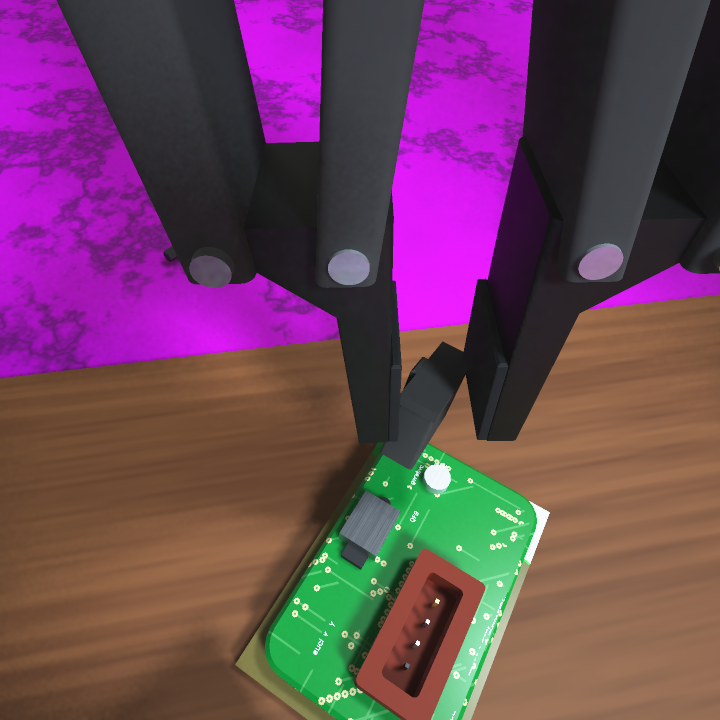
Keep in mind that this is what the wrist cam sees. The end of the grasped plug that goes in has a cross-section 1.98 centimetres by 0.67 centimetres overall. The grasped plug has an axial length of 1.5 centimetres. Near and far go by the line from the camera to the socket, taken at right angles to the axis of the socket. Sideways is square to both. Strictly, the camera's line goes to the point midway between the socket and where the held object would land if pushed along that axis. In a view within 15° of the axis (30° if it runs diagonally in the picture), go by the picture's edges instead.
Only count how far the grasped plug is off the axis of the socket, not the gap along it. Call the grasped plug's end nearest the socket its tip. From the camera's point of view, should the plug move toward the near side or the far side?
Toward the near side.
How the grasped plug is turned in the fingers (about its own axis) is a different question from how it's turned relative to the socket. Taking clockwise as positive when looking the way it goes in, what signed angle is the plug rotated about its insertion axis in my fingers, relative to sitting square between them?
28°
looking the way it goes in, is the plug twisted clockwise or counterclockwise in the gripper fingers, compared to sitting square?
clockwise
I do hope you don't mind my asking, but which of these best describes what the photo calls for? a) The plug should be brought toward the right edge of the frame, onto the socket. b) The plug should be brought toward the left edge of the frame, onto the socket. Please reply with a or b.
a
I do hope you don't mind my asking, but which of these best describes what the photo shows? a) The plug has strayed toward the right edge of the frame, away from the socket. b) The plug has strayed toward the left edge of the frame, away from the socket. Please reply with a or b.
b
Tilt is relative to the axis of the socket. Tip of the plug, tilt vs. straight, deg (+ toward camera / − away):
21°
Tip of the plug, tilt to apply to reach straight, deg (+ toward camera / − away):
-21°
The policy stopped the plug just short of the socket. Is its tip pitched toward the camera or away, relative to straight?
Its tip is pitched toward the camera.
